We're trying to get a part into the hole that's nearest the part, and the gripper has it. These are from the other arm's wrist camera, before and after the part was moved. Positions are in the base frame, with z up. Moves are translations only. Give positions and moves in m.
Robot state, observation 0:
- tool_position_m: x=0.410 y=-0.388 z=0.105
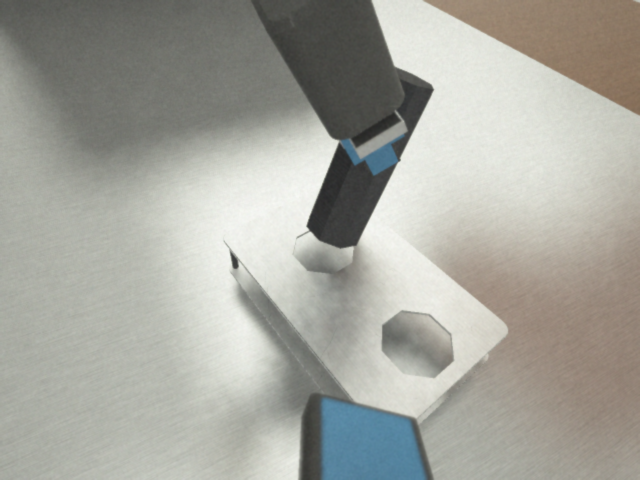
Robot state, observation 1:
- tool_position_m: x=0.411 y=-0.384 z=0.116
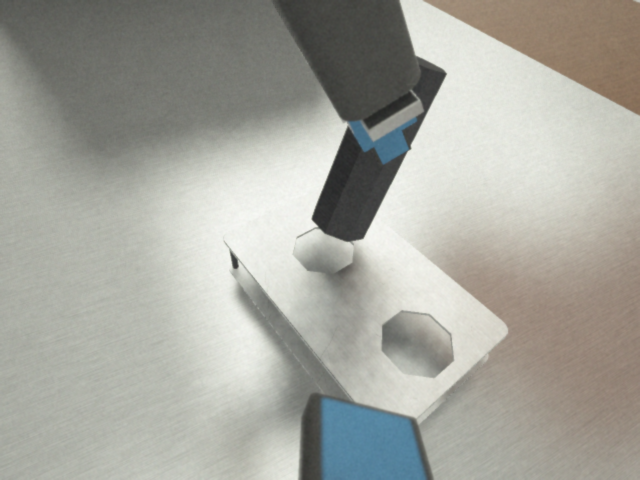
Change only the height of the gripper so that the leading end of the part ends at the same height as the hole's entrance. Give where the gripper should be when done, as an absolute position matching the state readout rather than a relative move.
x=0.411 y=-0.384 z=0.098
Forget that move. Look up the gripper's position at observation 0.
x=0.410 y=-0.388 z=0.105
